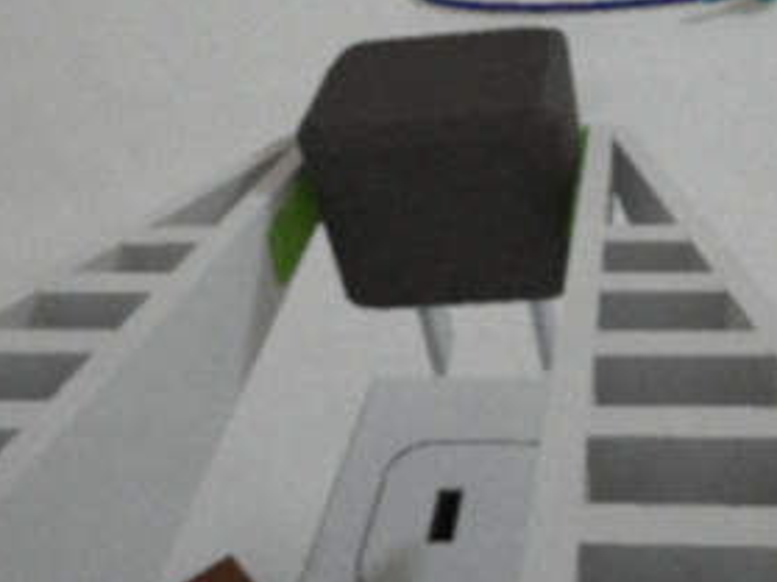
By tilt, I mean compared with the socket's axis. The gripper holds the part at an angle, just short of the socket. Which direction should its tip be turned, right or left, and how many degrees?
Left, 5.6 degrees
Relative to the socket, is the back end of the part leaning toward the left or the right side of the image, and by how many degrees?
Toward the left side, 5.6 degrees
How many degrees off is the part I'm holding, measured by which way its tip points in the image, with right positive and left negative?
5.6°
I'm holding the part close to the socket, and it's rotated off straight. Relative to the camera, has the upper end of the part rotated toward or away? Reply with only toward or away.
toward
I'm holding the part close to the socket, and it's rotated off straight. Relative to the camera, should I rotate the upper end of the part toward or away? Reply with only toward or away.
away
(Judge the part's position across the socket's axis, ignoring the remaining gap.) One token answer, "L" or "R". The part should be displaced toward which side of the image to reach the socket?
L
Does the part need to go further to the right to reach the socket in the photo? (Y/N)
N
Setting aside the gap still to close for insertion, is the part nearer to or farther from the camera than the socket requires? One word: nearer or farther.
farther
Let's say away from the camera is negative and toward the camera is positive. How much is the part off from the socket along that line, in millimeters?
-9 mm
